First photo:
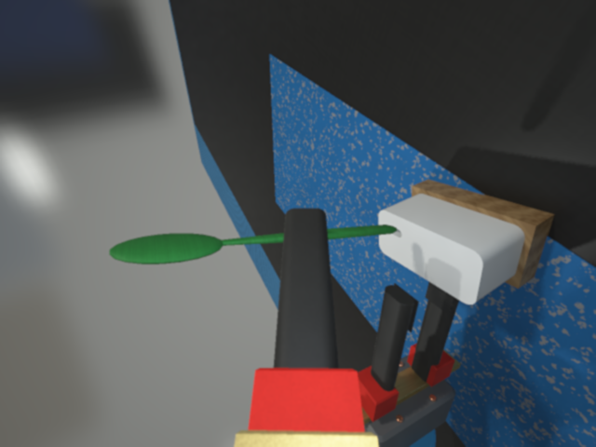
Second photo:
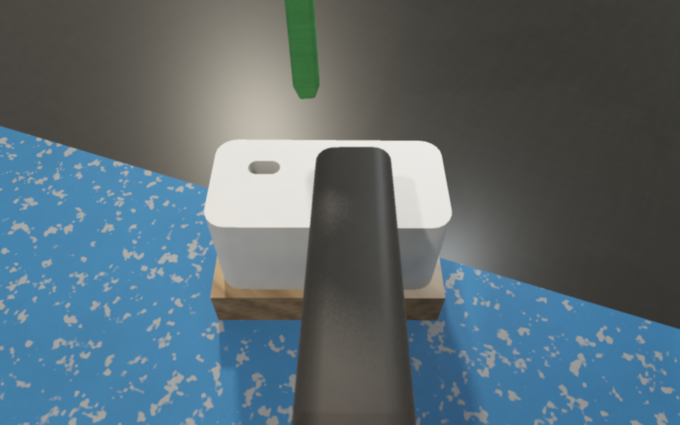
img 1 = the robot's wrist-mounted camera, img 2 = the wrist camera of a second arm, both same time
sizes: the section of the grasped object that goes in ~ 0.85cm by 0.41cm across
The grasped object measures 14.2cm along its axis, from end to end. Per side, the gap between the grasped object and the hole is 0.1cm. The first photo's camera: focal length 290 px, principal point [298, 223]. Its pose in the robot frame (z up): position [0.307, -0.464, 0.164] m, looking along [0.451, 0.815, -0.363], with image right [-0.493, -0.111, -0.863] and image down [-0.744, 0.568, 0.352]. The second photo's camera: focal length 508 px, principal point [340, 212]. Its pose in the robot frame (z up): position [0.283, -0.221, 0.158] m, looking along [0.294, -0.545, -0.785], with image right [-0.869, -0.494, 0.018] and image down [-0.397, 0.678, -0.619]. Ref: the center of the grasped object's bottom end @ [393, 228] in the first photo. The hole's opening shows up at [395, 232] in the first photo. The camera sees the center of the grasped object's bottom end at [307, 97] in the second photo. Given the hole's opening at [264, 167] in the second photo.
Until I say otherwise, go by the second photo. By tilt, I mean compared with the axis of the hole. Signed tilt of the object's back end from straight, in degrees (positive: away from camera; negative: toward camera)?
+18°
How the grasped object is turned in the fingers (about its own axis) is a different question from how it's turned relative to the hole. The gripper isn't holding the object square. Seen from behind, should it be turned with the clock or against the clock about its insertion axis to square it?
It should be turned with the clock.
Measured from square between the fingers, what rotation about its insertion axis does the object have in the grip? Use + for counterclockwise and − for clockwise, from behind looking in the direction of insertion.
20°
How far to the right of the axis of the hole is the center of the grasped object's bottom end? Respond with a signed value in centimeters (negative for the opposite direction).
1.58
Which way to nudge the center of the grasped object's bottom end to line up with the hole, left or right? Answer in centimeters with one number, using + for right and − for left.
-1.58
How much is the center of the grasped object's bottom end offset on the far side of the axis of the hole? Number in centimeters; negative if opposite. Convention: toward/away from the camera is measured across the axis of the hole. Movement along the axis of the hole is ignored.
1.37
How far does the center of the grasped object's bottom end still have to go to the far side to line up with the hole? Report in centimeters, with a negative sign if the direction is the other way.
-1.37
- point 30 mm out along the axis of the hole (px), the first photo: [361, 249]
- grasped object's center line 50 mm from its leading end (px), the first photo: [321, 234]
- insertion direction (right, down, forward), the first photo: [0.86, -0.35, 0.36]
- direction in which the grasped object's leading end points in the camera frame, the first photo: [0.89, -0.05, 0.44]
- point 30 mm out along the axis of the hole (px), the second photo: [253, 92]
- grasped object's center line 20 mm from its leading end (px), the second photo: [302, 32]
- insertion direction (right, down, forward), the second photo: [-0.02, 0.62, 0.79]
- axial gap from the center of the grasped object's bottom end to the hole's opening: 1.60 cm
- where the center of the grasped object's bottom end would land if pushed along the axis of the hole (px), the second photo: [308, 134]
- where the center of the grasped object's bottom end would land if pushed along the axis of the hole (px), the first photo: [413, 219]
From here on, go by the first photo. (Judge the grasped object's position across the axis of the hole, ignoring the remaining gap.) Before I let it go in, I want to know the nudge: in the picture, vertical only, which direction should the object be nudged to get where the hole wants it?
Down
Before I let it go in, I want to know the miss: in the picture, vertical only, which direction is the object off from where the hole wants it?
Up
